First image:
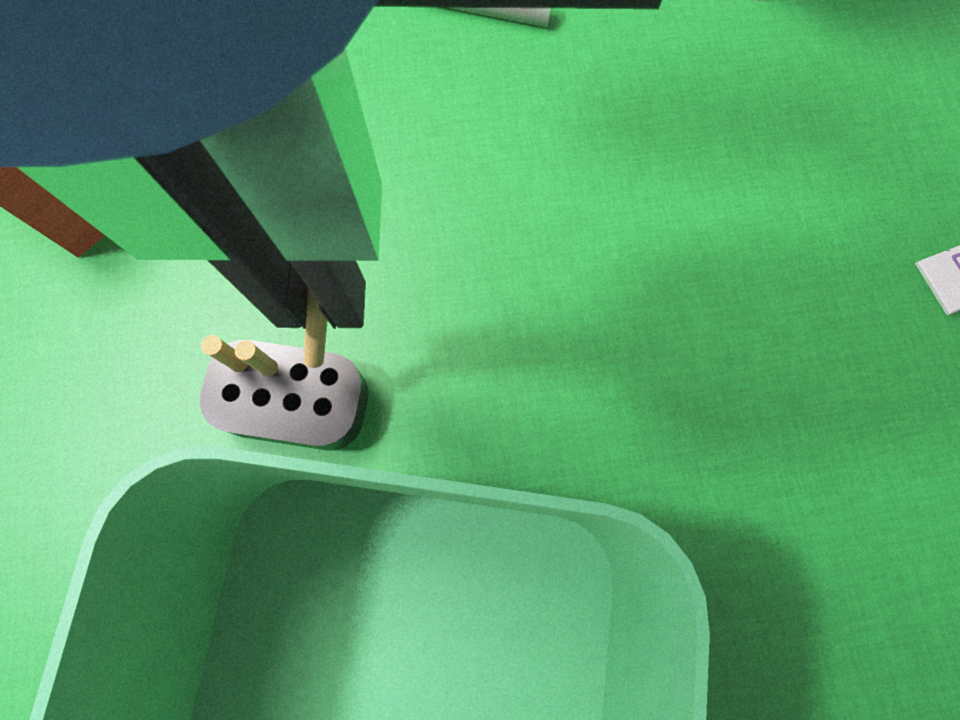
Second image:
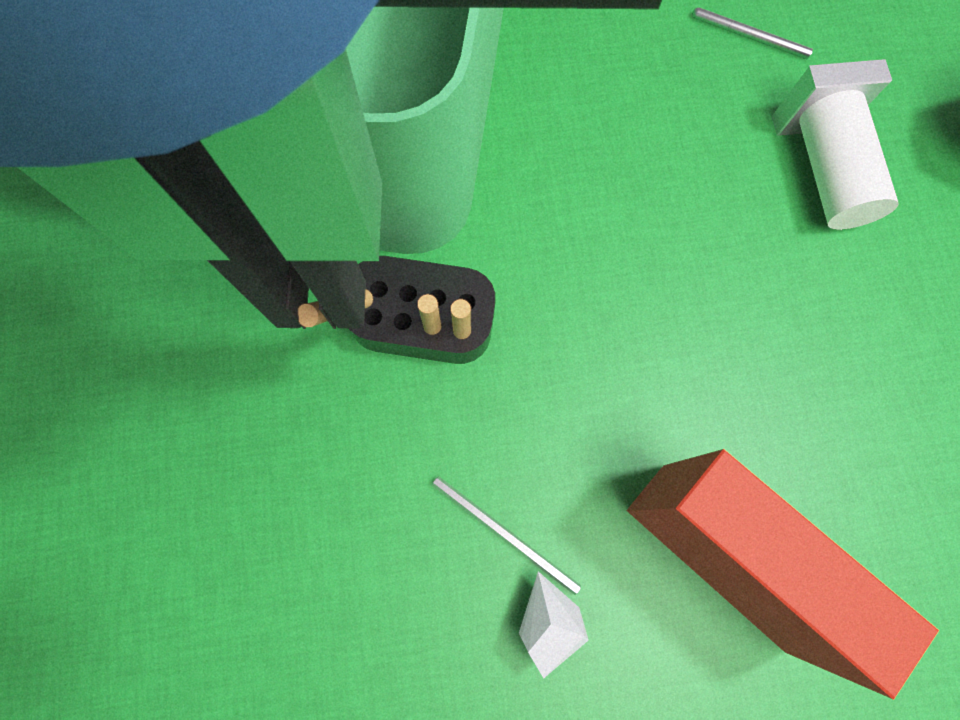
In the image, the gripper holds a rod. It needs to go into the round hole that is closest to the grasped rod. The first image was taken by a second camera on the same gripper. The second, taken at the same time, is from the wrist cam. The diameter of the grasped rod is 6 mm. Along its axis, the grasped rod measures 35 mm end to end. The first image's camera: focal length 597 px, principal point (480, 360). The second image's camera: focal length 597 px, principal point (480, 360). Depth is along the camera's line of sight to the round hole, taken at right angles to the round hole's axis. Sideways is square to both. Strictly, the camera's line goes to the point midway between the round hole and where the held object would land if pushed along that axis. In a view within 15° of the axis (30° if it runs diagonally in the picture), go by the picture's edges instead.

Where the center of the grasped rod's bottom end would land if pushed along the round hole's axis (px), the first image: (328, 375)
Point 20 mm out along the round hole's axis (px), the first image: (313, 361)
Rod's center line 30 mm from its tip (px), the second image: (316, 312)
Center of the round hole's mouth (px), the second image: (373, 317)
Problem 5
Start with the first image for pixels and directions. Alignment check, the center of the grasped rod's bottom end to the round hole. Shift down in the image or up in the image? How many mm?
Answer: Down, 0.5 mm
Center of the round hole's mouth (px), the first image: (329, 376)
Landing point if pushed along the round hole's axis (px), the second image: (373, 318)
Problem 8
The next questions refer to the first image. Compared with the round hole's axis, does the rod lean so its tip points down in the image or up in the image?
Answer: Down
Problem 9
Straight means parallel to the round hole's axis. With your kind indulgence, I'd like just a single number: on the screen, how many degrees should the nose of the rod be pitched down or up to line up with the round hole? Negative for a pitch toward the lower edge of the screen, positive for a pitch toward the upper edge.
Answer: +27°
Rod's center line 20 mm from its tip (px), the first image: (317, 312)
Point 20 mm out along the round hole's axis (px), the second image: (362, 295)
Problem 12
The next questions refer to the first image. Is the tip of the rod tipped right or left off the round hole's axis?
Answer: Left
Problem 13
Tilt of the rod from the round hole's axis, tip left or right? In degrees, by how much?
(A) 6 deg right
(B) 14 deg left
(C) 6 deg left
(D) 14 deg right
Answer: B
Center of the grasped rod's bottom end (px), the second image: (363, 298)
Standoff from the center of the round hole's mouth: 19.1 mm
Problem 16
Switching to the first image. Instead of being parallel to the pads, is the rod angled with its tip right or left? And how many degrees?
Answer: Left, 14 deg
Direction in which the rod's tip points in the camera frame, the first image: [-0.25, 0.66, 0.71]
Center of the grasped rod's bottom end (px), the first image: (313, 360)
